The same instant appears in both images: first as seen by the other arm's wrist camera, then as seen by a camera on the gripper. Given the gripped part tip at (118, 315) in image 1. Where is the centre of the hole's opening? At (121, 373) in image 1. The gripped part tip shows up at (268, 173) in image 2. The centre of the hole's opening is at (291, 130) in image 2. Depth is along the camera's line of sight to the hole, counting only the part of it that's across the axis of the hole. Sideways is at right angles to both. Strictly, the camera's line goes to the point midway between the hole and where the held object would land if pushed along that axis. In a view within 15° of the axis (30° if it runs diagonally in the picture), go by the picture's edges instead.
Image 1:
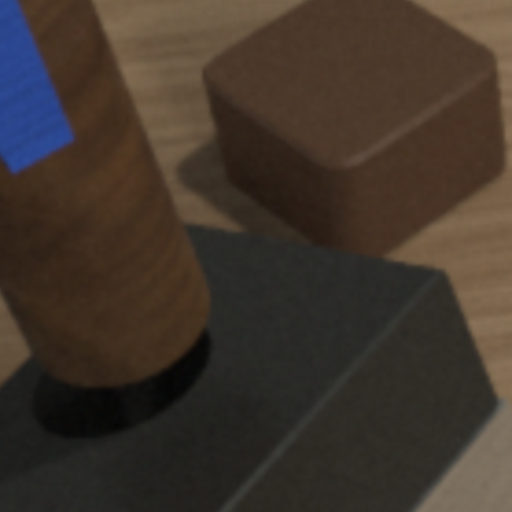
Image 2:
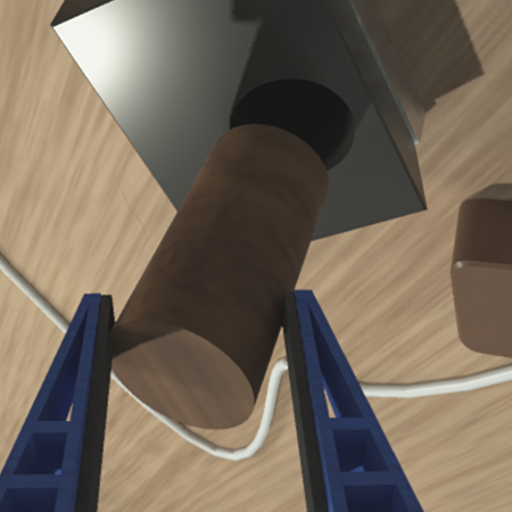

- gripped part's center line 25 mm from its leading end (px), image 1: (59, 186)
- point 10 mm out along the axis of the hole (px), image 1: (91, 319)
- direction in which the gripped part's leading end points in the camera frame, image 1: [0.09, 0.56, 0.82]
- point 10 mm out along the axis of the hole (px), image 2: (290, 159)
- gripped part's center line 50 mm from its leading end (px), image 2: (180, 370)
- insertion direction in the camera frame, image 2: [0.15, -0.53, 0.83]
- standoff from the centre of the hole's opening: 11.2 mm
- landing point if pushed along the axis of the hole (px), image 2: (270, 141)
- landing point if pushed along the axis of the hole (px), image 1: (152, 376)

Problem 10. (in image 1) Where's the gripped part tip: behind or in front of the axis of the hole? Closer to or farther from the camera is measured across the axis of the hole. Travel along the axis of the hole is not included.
in front

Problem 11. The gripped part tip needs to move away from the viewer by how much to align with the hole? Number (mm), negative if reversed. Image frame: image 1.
+4.2

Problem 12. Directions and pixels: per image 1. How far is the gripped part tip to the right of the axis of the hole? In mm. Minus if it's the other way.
+3.6

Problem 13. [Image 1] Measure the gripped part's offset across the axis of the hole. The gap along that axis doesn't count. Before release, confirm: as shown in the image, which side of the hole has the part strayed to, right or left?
Right

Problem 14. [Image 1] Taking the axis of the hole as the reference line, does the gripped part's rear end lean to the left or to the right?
right

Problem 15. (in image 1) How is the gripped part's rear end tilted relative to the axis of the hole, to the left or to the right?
right

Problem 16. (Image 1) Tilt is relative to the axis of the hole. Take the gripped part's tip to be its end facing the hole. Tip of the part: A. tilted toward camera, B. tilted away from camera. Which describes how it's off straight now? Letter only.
B

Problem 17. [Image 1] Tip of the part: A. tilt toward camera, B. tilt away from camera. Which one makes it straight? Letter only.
A

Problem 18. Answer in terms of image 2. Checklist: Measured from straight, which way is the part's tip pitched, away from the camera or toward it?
The tip is pitched 2° toward the camera.

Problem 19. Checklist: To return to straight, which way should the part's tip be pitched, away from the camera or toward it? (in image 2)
The tip should be pitched 2° away from the camera.
